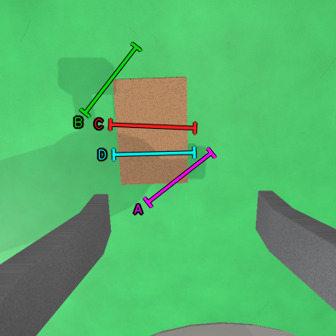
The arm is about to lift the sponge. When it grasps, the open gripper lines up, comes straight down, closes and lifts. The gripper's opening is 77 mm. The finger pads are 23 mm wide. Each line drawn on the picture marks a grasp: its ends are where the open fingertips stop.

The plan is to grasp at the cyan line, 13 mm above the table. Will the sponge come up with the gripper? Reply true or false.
true
